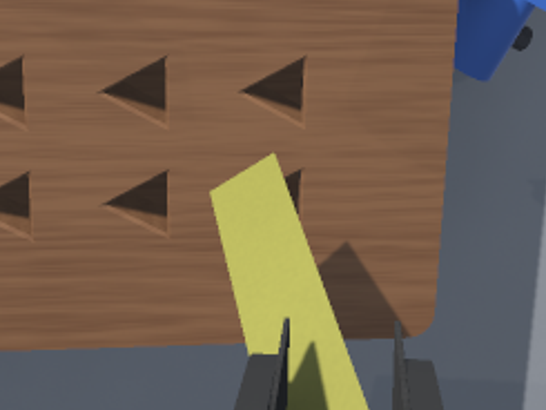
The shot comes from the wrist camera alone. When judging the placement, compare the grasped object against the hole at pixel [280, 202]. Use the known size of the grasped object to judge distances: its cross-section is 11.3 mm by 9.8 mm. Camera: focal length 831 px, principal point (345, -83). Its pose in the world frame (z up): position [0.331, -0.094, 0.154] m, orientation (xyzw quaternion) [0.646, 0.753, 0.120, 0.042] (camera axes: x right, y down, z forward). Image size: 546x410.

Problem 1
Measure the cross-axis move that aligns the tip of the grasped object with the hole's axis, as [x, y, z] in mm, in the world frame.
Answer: [10.4, 6.1, 0.0]
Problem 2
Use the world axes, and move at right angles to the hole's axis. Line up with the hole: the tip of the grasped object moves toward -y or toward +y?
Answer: +y
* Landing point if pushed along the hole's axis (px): (253, 144)
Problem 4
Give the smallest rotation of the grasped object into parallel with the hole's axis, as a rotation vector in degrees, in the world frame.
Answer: [14, -6, 0]
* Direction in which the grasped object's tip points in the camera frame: [-0.30, -0.36, 0.88]
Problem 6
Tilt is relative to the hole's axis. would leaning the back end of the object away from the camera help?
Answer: no
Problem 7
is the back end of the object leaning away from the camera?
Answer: yes
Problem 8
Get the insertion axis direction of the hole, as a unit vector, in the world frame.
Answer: [0.00, 0.00, -1.00]
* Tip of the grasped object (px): (252, 185)
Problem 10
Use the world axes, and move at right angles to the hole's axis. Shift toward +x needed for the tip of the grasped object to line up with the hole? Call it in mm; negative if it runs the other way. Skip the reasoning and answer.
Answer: 10.4
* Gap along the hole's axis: 12.6 mm
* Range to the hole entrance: 15.2 cm
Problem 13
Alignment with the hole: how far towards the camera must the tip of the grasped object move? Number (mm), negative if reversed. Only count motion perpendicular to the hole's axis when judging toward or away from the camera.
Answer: -11.2
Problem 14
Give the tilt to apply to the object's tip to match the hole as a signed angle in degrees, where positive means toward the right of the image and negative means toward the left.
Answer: +12°
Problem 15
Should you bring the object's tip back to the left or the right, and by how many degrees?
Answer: The right, 12°
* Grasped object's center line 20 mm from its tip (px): (282, 283)
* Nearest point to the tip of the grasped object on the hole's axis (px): (281, 248)
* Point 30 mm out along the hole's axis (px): (283, 326)
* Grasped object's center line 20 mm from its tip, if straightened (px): (249, 269)
